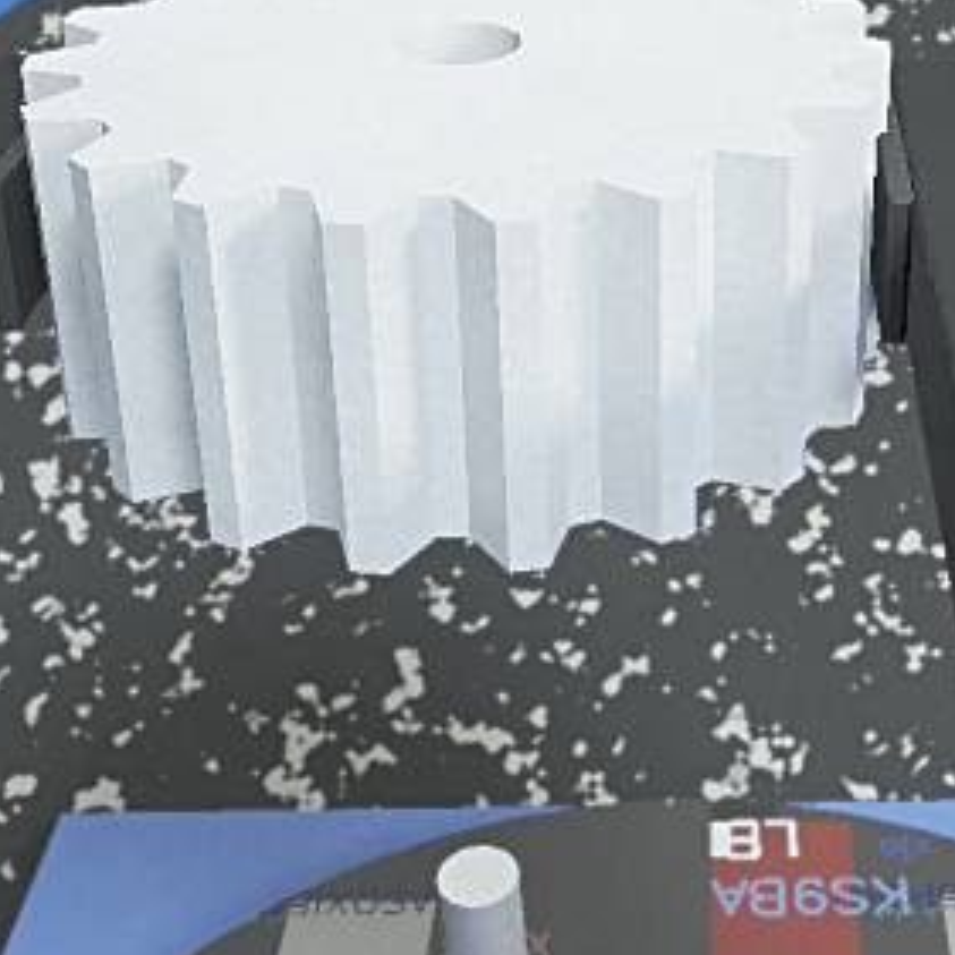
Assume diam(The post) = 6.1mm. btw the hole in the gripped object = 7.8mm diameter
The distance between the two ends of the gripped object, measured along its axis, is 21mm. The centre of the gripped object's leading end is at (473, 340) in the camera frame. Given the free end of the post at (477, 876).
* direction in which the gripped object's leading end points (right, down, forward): [0.01, 0.91, 0.42]
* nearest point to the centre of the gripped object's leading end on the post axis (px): (415, 356)
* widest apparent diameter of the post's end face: 81 px
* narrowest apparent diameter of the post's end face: 59 px

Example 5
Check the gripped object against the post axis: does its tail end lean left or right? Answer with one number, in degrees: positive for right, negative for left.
3

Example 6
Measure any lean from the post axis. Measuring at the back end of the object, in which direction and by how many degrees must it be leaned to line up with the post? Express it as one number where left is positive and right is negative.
+3°

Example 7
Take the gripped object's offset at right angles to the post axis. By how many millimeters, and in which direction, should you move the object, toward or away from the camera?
1.2 mm toward the camera

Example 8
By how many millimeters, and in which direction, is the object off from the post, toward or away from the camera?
1.2 mm away from the camera
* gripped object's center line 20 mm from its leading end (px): (460, 58)
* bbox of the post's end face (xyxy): [437, 847, 518, 906]
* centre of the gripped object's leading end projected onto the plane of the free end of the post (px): (528, 857)
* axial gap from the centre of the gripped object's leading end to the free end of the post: 45.5 mm

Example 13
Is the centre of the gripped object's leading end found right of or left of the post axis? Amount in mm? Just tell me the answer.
right, 3.9 mm

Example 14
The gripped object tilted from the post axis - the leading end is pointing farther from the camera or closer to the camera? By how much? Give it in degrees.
closer, 1°
